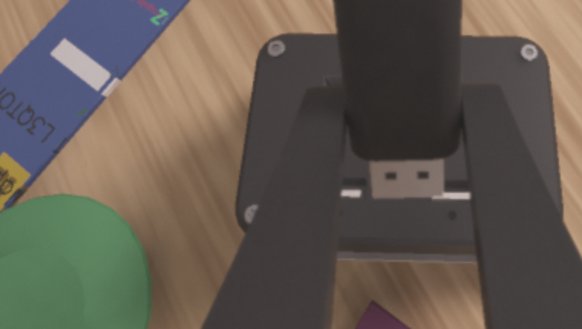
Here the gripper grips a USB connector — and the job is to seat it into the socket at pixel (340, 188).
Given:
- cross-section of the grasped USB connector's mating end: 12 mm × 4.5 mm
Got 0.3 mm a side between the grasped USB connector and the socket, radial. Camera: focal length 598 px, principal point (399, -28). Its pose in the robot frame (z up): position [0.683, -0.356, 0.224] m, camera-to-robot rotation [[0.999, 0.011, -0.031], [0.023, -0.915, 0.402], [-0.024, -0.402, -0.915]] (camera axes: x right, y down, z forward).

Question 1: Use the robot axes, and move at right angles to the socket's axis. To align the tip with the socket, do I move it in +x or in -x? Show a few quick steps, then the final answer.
Move right ≈ -16.5 mm, along [1.00, 0.02, 0.00]
Move down in the image ≈ -6.3 mm, along [0.02, -1.00, 0.08]
x: -16.5 × 1.0 + -6.3 × 0.02 = -16.6 mm
Answer: -x
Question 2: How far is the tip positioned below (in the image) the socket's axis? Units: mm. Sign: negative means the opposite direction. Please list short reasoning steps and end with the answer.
Tip at (408, 187), socket at (340, 188)
Gap along the axis ≈ 41.5 mm
Pushed straight in, it lands at (409, 216)
Its miss has a component of 28.3 px down in the image
Scale that way ≈ 4.5 px/mm
Offset = 28.3 / 4.5 = 6.3 mm
Answer: 6.3
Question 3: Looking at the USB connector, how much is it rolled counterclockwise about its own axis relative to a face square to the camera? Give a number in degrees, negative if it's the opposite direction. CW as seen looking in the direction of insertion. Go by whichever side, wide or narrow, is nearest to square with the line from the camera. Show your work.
Across its tip, its midline runs from (373, 188) to (442, 186)
Square to the camera, that would run from (373, 189) to (442, 185)
So it's rolled about 2° clockwise
Answer: -2
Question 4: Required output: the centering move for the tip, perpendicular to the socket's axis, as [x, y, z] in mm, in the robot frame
[-16.7, 5.9, -0.5]
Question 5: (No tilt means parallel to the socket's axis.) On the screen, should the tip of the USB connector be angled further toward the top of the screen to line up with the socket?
Yes
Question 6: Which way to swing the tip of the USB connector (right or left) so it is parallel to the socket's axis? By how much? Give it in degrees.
Left, 1 deg
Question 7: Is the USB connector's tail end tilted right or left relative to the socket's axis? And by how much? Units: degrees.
Left, 1 deg
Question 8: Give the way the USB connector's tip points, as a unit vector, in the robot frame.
[0.04, -0.57, -0.82]
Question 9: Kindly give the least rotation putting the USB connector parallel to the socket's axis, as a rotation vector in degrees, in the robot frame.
[30, 2, 0]
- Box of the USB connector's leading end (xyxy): [372, 176, 443, 199]
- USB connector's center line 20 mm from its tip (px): (403, 101)
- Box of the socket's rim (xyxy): [312, 176, 367, 200]
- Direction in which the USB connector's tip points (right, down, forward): [0.04, 0.86, 0.52]
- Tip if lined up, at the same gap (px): (314, 150)
